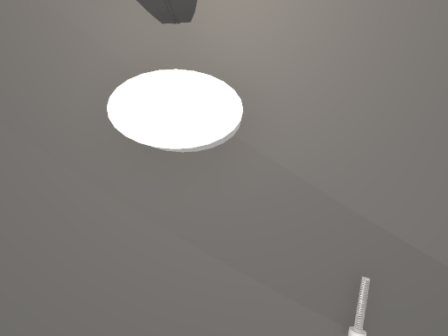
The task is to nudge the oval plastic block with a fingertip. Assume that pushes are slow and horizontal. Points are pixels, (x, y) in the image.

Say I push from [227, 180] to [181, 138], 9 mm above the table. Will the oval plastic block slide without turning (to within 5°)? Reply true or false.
false
